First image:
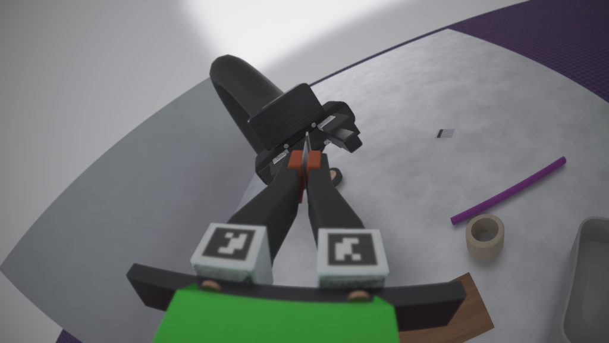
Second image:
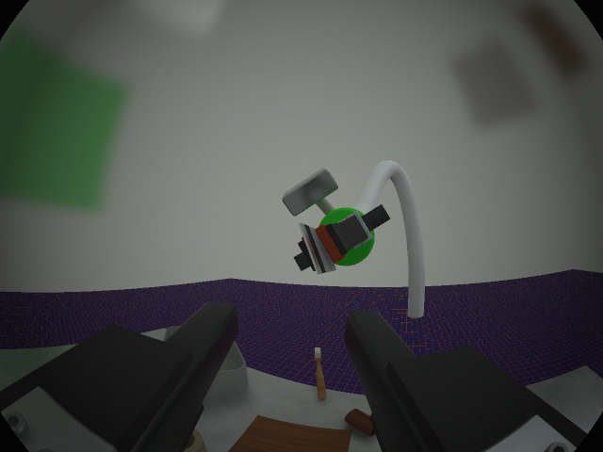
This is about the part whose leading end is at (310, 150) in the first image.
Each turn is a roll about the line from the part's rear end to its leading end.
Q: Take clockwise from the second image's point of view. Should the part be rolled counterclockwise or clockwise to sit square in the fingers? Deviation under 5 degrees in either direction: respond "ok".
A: Counterclockwise
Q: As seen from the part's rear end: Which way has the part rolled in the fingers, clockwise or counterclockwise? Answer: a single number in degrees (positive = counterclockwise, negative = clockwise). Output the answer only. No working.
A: 7.0
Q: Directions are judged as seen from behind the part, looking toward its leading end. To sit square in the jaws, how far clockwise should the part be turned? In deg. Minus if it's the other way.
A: 7.0
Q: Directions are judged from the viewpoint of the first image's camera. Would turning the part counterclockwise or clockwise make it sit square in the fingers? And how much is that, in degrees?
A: Clockwise, 7.0 degrees
